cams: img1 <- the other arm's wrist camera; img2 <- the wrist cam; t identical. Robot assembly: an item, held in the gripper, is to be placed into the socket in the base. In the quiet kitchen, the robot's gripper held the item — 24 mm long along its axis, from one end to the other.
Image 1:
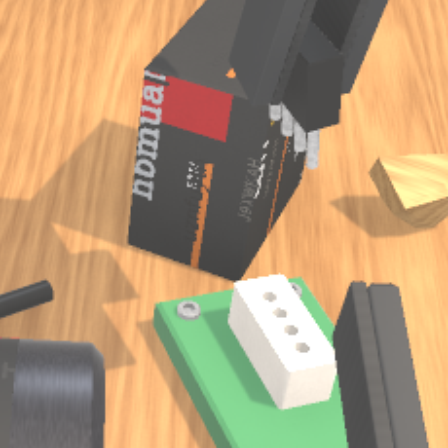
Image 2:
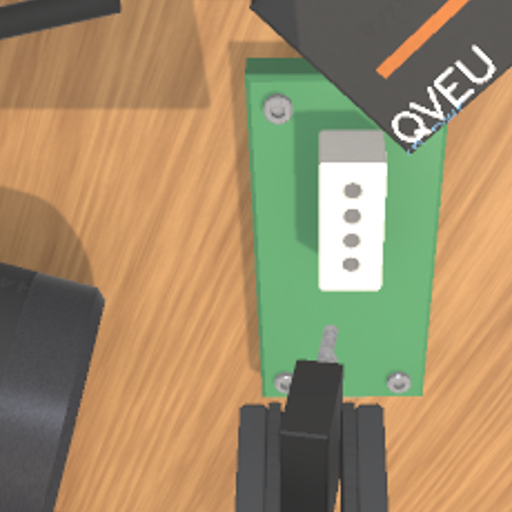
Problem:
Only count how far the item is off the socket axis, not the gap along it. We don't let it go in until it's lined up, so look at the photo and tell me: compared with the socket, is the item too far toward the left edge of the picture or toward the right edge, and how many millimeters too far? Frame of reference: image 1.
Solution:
Toward the left edge, 5.6 mm
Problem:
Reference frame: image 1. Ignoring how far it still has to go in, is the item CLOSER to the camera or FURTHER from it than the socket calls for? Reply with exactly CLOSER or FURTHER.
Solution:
FURTHER
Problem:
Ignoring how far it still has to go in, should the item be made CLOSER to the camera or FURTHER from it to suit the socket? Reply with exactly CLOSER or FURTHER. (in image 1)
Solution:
CLOSER
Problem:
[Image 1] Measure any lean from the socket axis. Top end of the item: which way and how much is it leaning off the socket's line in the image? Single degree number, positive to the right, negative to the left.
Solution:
-7°
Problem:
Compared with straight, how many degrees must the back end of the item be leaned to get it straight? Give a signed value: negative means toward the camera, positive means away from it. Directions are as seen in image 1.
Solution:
+5°
